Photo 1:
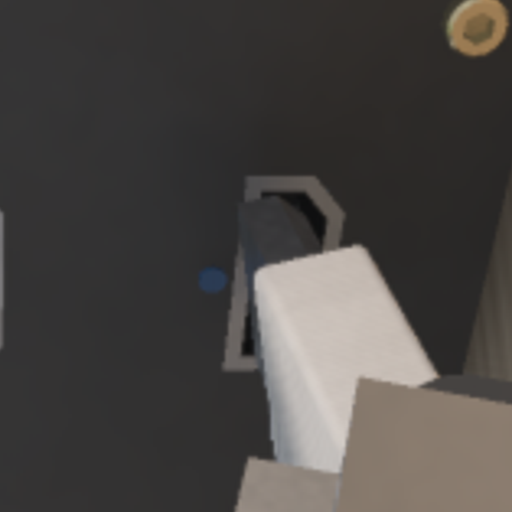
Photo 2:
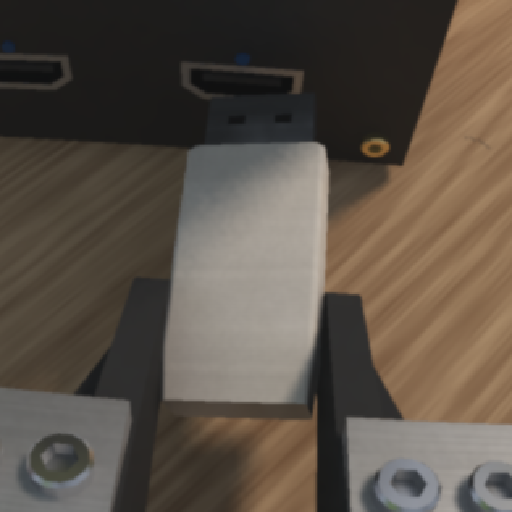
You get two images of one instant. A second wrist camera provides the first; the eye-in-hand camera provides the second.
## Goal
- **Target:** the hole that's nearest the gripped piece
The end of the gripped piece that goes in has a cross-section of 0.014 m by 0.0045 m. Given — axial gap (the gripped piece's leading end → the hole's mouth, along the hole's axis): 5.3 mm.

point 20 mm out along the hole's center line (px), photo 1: [358, 452]

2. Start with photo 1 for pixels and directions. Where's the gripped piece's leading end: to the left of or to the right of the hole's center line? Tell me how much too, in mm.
1 mm left

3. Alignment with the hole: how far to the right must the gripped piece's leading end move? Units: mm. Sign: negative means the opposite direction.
1
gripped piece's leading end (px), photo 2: [265, 103]

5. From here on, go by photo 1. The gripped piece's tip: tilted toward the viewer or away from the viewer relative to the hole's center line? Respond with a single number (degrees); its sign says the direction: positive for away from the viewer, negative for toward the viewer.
-1.9

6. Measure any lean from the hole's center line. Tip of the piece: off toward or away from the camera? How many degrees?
Toward, 1.9°
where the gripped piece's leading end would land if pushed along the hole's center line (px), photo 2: [267, 75]
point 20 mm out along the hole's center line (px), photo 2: [229, 201]
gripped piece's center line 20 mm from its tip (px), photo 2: [252, 233]
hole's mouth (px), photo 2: [241, 84]
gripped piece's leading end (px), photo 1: [277, 277]
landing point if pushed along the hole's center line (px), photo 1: [260, 235]
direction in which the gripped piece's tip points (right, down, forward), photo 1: [-0.39, -0.66, 0.64]

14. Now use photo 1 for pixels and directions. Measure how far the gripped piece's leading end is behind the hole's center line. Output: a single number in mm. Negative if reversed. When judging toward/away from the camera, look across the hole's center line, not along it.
-4

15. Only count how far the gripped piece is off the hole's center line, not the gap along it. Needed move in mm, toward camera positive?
-4 mm
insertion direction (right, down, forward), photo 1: [-0.34, -0.66, 0.67]
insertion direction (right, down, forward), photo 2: [0.05, -0.87, 0.48]
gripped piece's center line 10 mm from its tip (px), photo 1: [321, 366]

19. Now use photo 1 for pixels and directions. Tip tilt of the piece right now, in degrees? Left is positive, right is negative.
+2.6°
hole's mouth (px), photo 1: [284, 276]

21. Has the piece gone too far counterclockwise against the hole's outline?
Yes

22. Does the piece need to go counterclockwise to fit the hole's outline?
No

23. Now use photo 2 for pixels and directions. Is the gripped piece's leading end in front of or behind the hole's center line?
in front

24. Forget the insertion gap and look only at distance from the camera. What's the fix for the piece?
Move it away from the camera.
